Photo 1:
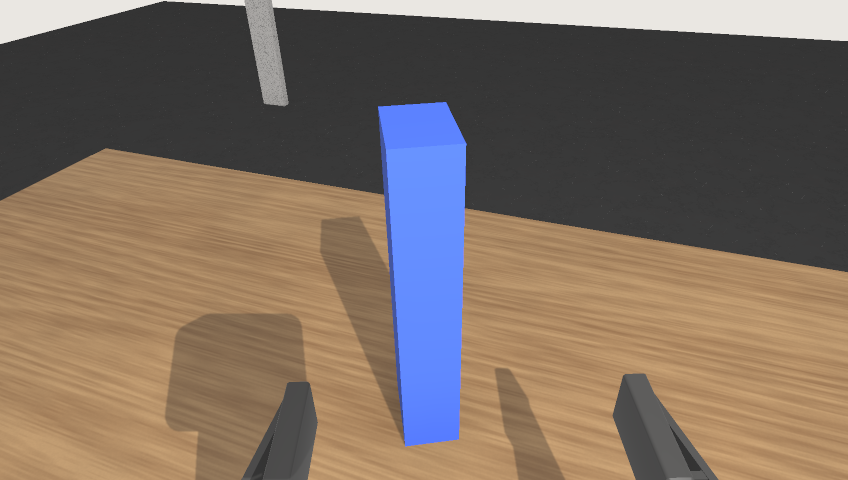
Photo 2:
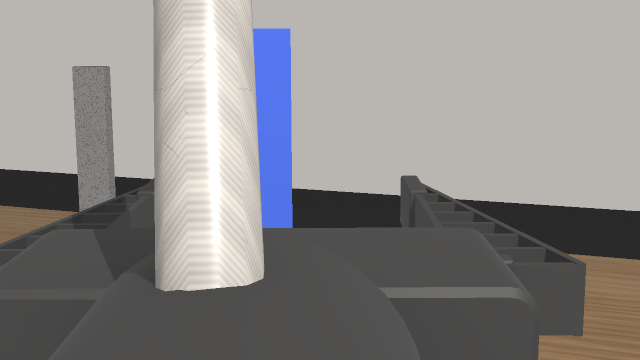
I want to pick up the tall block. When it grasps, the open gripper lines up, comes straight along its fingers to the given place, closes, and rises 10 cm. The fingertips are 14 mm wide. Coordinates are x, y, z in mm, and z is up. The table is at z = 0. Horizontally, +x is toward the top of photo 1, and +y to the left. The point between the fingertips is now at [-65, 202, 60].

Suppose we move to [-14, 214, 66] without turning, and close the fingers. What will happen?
It's held firmly, and lifts cleanly.
